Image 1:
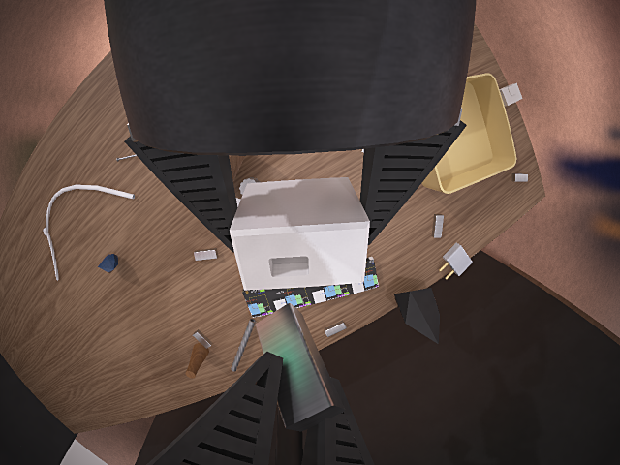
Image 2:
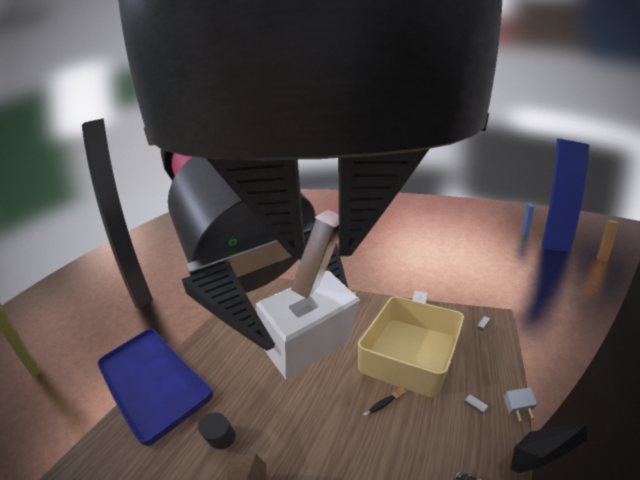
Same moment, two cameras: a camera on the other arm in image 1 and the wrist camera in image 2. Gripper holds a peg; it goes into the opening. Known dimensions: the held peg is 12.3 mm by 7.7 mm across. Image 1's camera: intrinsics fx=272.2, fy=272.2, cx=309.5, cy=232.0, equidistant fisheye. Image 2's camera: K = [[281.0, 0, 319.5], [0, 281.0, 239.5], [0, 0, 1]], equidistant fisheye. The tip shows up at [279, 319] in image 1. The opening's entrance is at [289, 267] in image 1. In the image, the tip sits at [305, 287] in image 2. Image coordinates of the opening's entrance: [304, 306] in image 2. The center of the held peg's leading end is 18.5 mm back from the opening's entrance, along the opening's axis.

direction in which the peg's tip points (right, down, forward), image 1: [-0.32, -0.50, 0.80]
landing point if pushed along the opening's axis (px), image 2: [303, 315]
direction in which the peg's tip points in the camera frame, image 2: [-0.30, 0.85, 0.44]
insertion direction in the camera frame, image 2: [-0.09, 0.80, 0.60]

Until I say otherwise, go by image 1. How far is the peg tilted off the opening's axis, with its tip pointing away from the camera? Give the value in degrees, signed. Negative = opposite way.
1
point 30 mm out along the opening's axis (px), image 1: [289, 344]
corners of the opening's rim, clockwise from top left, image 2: [287, 306], [310, 295], [320, 306], [297, 318]

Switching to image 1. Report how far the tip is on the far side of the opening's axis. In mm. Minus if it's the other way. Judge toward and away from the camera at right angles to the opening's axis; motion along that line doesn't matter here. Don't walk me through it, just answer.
5
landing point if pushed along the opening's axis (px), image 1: [280, 277]

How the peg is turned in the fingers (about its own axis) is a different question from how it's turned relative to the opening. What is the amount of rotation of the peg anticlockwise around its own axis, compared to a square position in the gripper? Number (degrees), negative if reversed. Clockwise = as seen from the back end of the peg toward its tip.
-25
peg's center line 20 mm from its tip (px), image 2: [321, 244]

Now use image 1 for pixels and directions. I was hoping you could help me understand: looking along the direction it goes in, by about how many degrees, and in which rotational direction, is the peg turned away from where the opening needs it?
27° counterclockwise

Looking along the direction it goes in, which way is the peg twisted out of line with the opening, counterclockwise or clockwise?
It's twisted 27° counterclockwise out of line.
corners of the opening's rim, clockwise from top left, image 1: [268, 258], [308, 255], [309, 275], [271, 277]

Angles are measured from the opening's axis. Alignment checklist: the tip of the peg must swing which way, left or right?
right

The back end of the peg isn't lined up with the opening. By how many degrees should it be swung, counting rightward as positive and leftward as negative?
-16°
